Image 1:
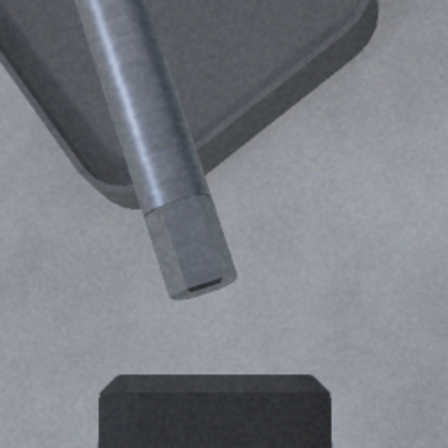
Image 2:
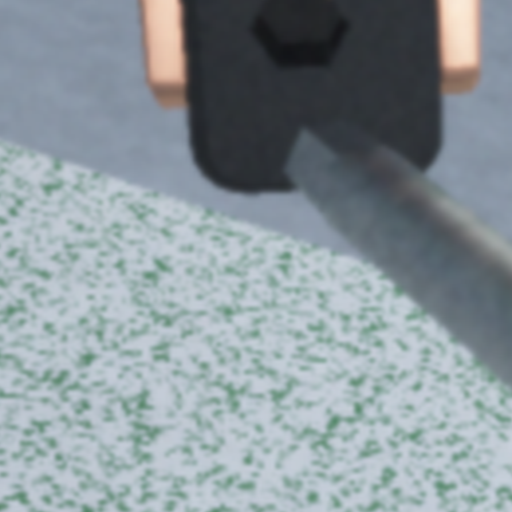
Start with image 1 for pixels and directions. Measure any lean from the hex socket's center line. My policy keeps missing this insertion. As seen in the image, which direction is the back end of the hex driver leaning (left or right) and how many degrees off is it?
Left, 18 degrees
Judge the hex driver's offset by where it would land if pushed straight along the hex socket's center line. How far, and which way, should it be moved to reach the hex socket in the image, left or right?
2.0 mm right
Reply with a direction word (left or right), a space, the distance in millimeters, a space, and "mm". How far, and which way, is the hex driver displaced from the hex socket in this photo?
left 2.0 mm
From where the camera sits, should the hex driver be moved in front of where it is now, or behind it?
in front
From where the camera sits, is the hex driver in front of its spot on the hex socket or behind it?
behind
